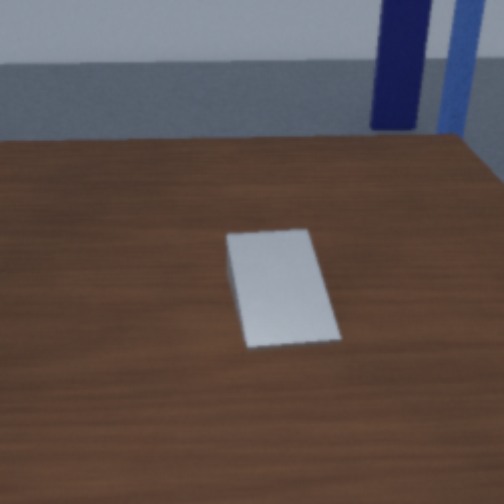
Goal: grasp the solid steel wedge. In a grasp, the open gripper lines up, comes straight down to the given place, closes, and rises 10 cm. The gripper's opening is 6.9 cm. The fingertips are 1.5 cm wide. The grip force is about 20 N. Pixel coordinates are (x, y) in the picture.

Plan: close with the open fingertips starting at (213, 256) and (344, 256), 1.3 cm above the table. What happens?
It's held firmly, and lifts cleanly.
